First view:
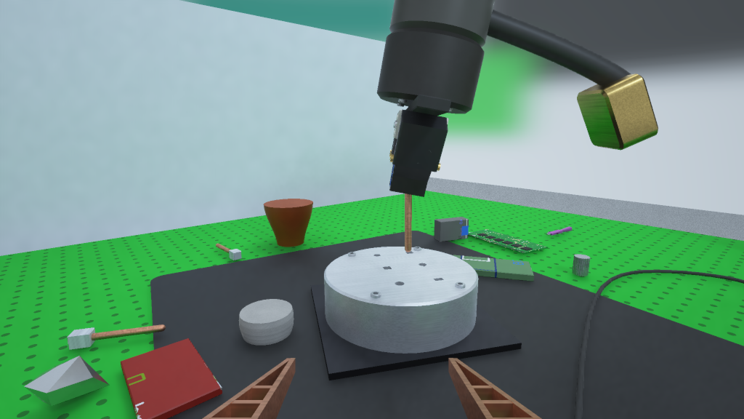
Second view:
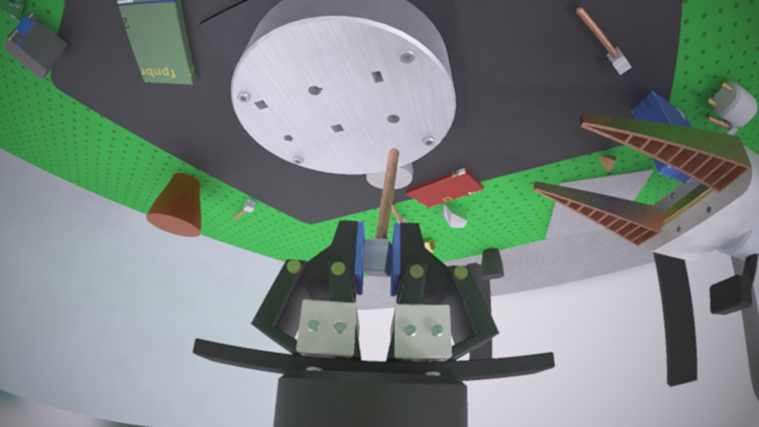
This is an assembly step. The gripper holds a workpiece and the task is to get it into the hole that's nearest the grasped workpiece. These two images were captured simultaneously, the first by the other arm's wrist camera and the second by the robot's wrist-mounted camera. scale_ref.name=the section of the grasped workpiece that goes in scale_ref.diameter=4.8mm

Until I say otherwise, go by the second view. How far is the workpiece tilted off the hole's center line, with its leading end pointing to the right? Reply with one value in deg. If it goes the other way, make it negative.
7
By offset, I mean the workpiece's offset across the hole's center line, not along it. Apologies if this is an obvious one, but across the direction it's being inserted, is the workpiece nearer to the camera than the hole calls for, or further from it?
nearer
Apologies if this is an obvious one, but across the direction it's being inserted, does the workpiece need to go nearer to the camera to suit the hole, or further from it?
further
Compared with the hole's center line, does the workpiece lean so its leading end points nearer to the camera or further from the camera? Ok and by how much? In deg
0 degrees
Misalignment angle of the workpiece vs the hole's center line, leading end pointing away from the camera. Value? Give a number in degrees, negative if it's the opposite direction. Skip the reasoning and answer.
0
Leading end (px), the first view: x=408, y=252
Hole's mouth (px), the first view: x=399, y=283
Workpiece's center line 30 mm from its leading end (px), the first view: x=408, y=208
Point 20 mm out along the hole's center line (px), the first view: x=399, y=256
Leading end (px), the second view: x=394, y=149
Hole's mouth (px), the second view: x=393, y=119
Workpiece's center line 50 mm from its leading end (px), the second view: x=378, y=255
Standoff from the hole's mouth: 23 mm
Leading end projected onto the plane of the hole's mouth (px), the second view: x=394, y=111
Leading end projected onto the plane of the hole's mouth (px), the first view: x=407, y=283
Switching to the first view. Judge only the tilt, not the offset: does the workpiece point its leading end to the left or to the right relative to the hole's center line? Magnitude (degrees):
Right, 1 degree
